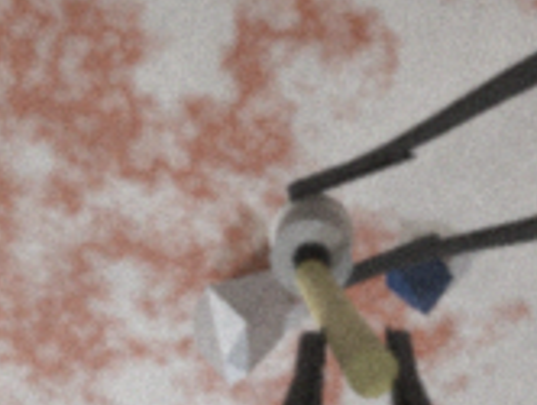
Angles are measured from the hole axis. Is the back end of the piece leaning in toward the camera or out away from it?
toward

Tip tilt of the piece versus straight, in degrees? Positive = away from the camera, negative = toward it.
+5°

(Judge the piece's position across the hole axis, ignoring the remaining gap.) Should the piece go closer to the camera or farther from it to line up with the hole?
Closer

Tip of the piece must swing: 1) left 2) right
2

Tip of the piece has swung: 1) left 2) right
1
